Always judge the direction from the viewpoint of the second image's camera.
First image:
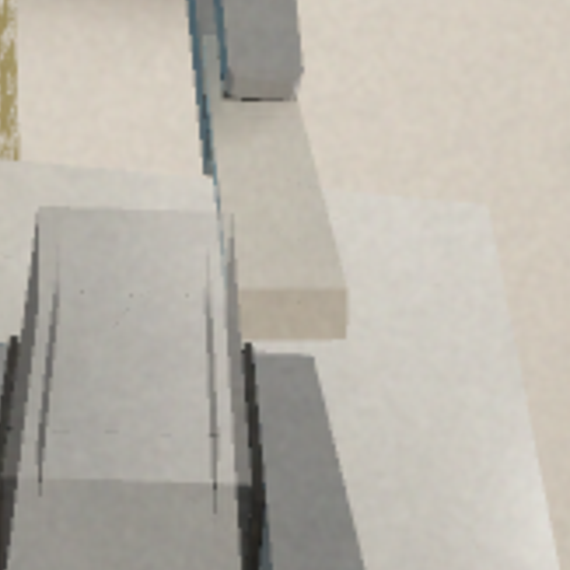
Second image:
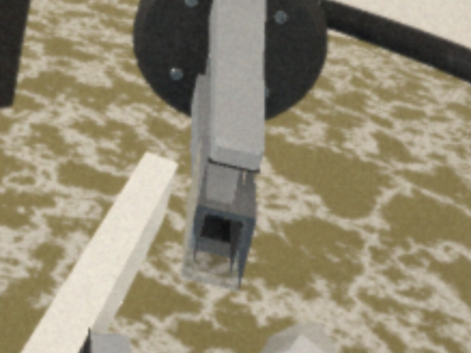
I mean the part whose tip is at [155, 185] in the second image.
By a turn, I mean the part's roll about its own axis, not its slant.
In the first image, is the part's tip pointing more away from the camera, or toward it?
toward

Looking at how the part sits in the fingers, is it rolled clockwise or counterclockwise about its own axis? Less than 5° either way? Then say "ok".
clockwise
